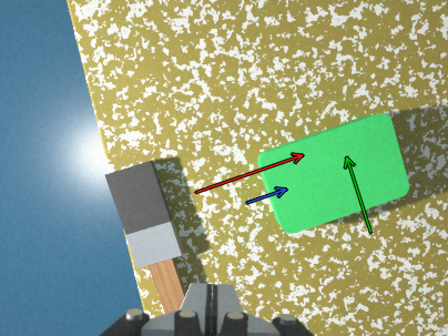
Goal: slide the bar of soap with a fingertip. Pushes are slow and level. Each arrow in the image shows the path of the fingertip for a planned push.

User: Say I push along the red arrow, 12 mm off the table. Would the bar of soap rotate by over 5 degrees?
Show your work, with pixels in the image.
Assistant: The push goes from [196, 192] to [302, 155].
In the image, it goes mostly right.
The center of mass is at [330, 173].
The push's line passes above the center of mass.
Pushing right, above the center of mass, turns it clockwise.
Answer: Yes
